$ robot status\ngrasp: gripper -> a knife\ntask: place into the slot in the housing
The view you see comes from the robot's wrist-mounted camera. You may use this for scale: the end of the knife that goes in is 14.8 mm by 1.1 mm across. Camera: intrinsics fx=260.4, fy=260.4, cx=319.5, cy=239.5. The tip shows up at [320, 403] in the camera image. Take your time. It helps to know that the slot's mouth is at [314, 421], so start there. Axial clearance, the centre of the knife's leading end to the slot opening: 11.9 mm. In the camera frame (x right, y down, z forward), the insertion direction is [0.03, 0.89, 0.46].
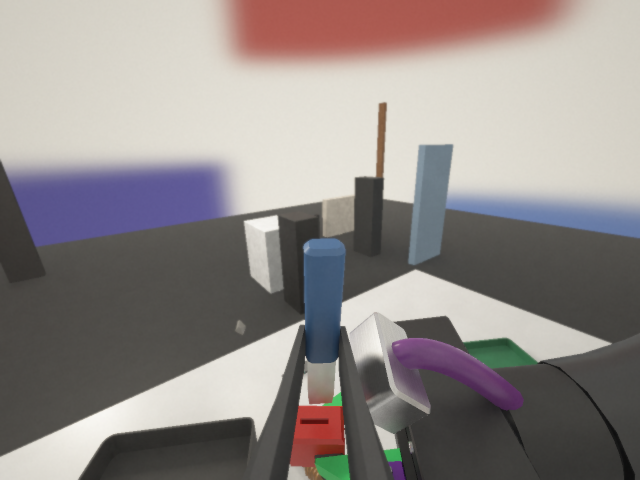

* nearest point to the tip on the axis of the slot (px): [313, 409]
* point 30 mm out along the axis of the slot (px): [312, 389]

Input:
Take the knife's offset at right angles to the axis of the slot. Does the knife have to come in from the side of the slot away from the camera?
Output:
Yes

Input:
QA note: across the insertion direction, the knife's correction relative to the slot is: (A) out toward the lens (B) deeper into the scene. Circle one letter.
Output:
A
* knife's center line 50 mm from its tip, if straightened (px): [317, 342]

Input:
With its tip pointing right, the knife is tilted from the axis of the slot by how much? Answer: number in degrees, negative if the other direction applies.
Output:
-3

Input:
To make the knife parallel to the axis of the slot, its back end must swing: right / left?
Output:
left

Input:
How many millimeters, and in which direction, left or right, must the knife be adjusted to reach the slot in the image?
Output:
4.2 mm, left
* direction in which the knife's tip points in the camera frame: [-0.01, 0.88, 0.47]
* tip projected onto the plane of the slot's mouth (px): [321, 415]
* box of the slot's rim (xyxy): [300, 418, 328, 423]

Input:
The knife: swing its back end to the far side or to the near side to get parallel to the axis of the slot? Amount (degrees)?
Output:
far side, 1 degree

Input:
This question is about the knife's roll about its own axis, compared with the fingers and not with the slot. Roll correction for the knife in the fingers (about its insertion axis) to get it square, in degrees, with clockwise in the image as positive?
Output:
5°

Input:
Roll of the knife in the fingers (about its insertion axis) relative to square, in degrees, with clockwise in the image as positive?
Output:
-5°
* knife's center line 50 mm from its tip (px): [322, 343]
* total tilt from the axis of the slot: 3 degrees
